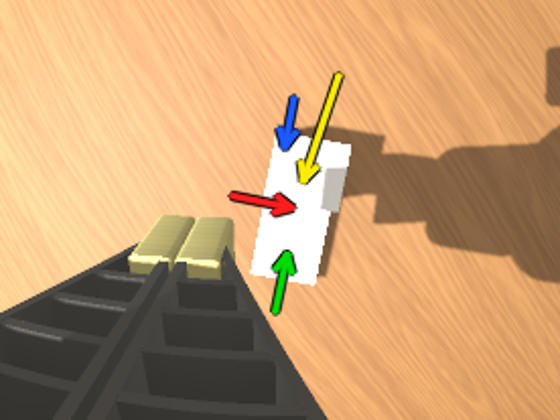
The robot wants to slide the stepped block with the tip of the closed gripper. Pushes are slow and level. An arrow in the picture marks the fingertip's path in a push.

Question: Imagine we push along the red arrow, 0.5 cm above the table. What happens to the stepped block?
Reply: It slides, and turns counterclockwise by about 25° (seen from above).

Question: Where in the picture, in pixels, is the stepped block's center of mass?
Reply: (300, 191)

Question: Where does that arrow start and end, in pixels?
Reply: From (232, 195) to (291, 207)
